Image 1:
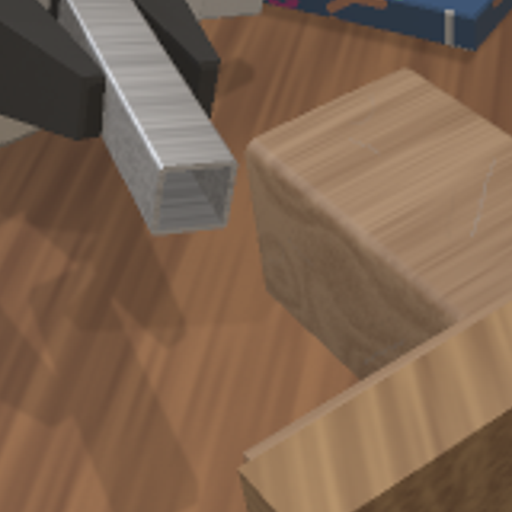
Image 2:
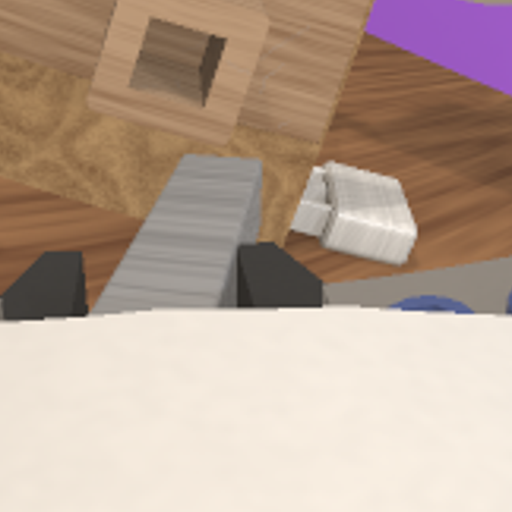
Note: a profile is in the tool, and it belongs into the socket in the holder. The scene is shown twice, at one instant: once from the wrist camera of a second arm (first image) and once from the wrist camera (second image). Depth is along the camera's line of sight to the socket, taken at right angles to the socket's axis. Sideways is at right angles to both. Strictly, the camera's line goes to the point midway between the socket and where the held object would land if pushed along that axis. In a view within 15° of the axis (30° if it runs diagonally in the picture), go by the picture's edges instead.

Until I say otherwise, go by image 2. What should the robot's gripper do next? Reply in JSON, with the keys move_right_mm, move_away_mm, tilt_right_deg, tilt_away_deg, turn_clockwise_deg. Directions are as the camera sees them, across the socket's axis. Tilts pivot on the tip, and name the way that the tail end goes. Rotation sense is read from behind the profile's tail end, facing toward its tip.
{"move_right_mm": -4.4, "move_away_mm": -11.7, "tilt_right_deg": 11, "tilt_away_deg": 5, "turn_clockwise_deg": 17}
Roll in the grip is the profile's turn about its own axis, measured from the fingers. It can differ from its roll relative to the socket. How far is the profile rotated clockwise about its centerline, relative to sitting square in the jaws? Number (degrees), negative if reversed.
4
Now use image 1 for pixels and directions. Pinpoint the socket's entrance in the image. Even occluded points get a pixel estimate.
(338, 182)
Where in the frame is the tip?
(194, 198)
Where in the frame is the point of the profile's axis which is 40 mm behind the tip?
(105, 44)
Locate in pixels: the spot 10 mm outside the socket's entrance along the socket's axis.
(285, 140)
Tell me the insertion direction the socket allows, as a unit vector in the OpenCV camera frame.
[0.63, 0.56, -0.54]
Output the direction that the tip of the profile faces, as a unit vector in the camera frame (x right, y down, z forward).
[0.46, 0.65, -0.61]
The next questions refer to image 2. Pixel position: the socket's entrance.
(177, 63)
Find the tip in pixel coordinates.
(220, 193)
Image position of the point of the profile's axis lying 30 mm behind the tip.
(175, 304)
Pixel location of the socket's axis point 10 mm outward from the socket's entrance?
(177, 86)
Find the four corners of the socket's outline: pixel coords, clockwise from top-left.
(150, 16), (227, 39), (203, 109), (127, 87)
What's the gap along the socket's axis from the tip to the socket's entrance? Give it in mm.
19 mm
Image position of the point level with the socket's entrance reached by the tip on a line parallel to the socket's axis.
(214, 137)
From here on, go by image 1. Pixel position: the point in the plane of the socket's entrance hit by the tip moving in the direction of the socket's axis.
(282, 280)
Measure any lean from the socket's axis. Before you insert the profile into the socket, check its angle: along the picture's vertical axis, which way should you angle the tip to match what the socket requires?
Up
